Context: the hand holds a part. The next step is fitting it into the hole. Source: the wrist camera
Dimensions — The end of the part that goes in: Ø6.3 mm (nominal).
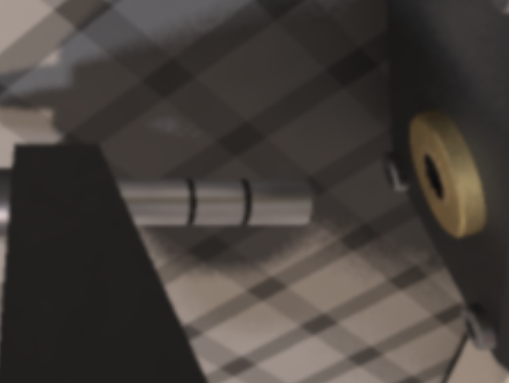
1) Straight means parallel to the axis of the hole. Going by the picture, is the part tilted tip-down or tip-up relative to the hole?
tip-down
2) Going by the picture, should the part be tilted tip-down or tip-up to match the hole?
tip-up
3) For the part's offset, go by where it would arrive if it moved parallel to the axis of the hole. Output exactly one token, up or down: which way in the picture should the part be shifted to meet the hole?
down
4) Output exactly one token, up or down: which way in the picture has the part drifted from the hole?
up
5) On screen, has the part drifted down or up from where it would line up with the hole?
Up
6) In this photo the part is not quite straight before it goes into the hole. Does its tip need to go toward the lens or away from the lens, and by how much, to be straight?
Toward the lens, 13°
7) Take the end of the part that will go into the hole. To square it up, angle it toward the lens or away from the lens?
Toward the lens
